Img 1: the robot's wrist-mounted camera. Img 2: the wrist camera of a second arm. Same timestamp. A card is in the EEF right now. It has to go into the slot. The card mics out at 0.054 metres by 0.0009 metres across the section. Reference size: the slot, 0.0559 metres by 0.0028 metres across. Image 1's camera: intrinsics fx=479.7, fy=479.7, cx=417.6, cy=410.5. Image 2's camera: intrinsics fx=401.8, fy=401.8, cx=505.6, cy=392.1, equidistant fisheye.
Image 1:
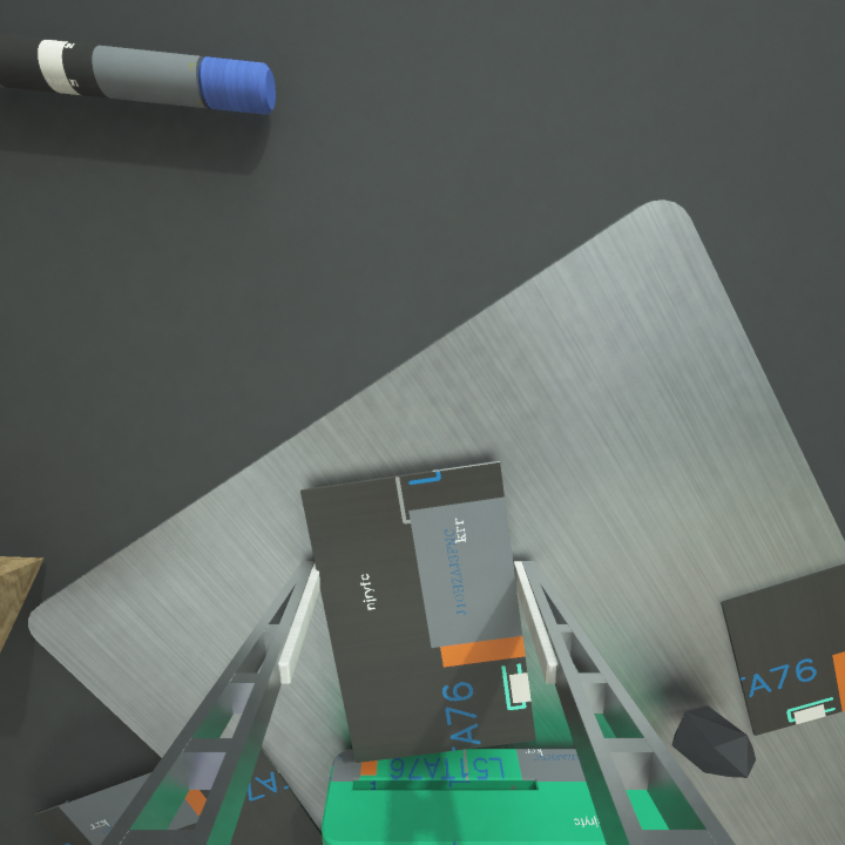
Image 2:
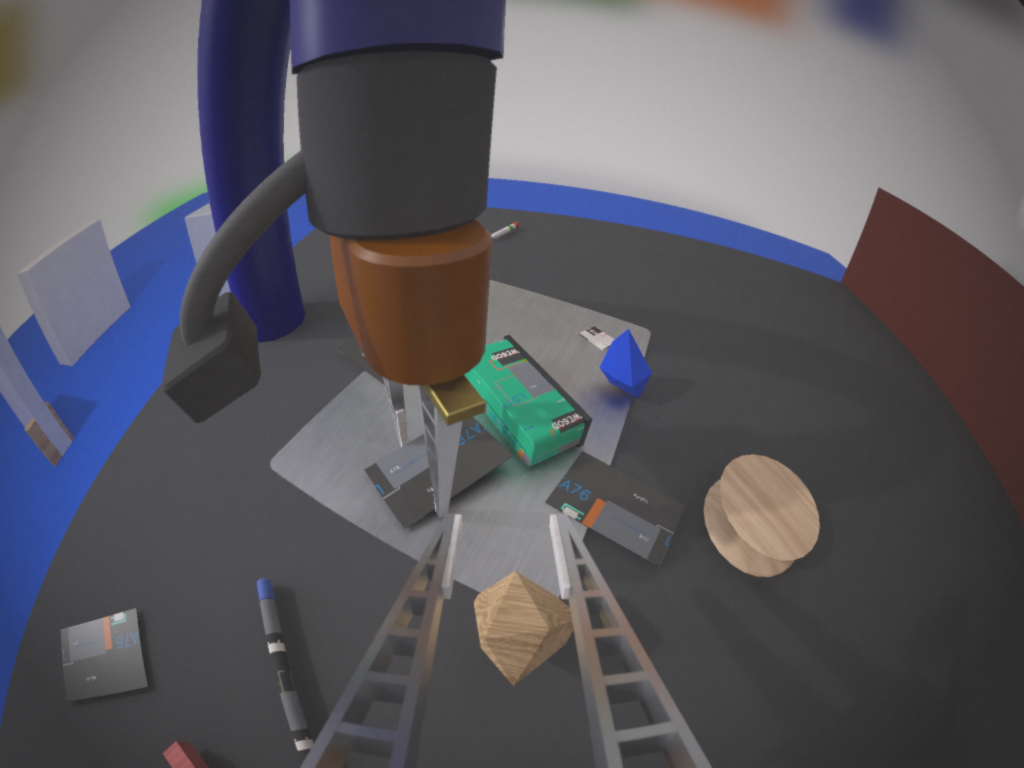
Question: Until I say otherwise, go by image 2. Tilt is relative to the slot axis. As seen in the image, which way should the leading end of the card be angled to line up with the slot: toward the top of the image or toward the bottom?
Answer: bottom
